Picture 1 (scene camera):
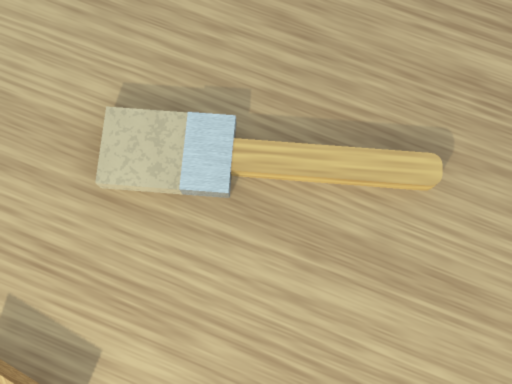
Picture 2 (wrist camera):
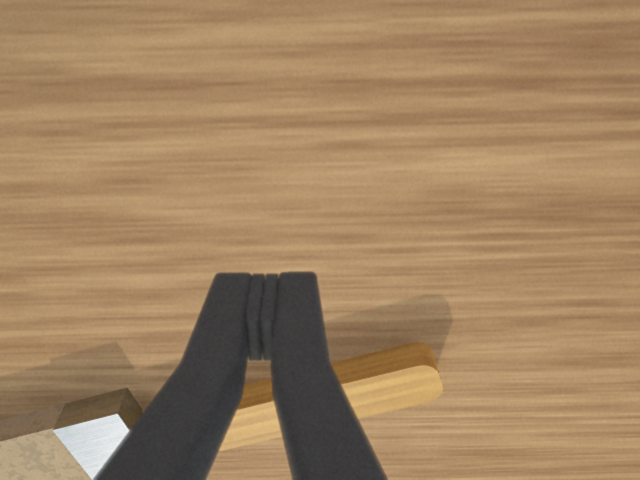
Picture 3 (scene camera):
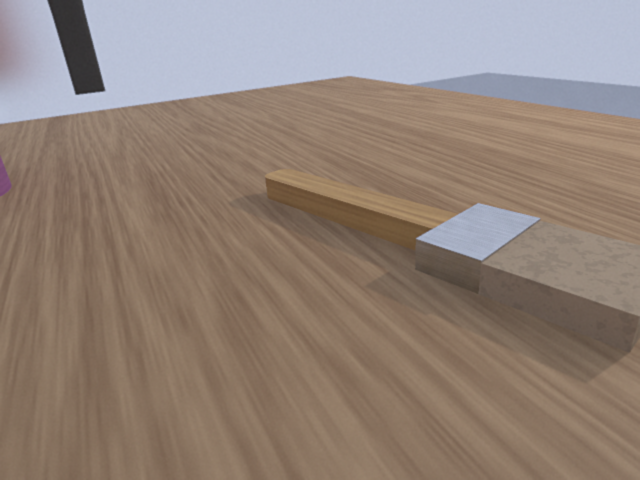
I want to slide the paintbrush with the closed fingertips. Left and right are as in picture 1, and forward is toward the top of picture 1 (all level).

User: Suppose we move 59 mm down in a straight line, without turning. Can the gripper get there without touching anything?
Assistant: Yes.
